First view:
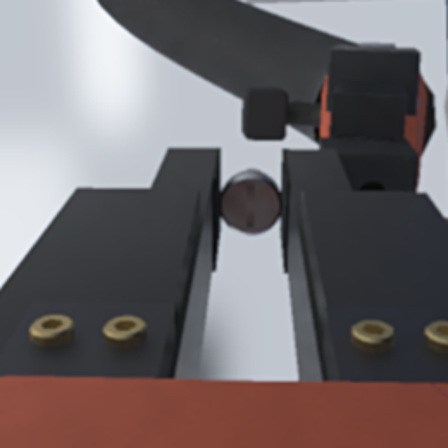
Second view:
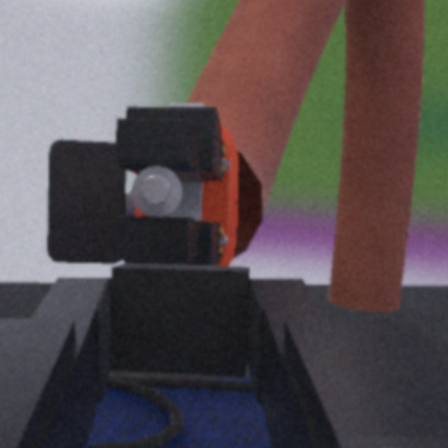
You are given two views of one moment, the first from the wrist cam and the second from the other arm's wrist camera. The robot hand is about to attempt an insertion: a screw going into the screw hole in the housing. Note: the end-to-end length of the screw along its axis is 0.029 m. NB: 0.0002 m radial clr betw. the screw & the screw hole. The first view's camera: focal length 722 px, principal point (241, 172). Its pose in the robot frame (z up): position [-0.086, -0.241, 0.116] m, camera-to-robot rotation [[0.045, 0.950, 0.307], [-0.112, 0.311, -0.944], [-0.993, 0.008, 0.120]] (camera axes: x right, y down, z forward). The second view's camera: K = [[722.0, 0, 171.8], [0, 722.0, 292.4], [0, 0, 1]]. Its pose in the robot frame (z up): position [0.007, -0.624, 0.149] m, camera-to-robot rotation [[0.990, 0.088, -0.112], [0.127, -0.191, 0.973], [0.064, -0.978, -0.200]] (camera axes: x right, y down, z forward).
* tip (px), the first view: (252, 181)
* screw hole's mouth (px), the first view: (372, 195)
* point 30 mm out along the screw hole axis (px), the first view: (391, 237)
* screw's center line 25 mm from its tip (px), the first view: (250, 201)
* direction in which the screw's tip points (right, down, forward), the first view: [0.03, -0.19, 0.98]
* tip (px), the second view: (155, 189)
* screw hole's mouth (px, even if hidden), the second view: (166, 314)
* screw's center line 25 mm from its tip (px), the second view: (156, 191)
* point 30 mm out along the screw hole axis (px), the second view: (178, 302)
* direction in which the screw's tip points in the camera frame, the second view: [0.01, 0.12, -0.99]
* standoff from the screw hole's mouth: 1 mm
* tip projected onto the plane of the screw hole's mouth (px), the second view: (155, 189)
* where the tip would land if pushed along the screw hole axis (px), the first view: (252, 180)

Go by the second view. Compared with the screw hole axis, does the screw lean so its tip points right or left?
right

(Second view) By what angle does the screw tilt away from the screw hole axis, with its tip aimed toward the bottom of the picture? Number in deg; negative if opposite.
1

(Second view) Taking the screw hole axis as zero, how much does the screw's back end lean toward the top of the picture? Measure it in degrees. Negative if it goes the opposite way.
1

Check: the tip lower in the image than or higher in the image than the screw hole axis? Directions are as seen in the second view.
higher

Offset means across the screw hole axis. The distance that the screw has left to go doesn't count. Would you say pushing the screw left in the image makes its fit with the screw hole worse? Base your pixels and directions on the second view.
Yes

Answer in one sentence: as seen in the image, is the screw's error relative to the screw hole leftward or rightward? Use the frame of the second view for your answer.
Its error is leftward.
